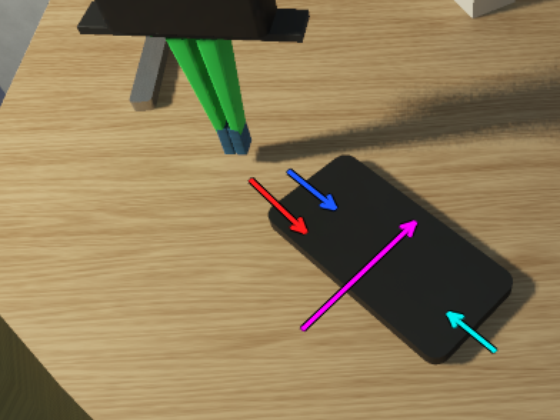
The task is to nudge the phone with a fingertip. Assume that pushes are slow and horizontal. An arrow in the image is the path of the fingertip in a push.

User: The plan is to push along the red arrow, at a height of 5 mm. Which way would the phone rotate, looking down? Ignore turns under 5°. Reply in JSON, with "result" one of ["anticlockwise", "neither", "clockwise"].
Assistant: {"result": "anticlockwise"}
